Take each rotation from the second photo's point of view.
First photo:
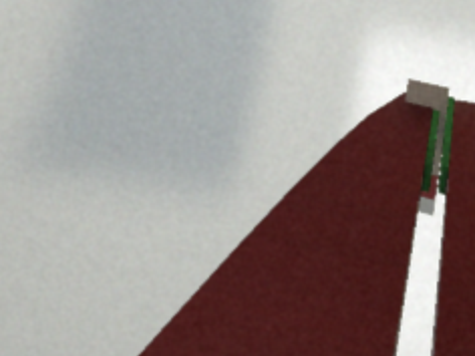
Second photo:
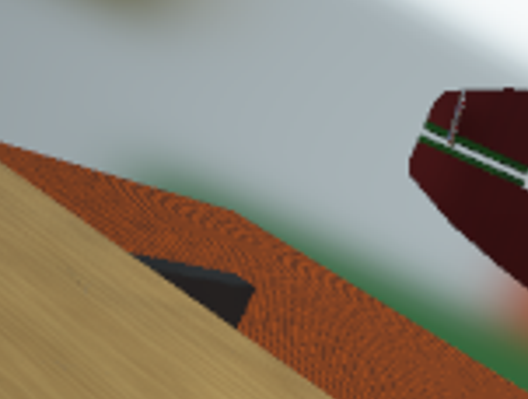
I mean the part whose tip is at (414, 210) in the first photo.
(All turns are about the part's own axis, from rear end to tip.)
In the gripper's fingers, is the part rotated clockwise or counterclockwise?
Counterclockwise
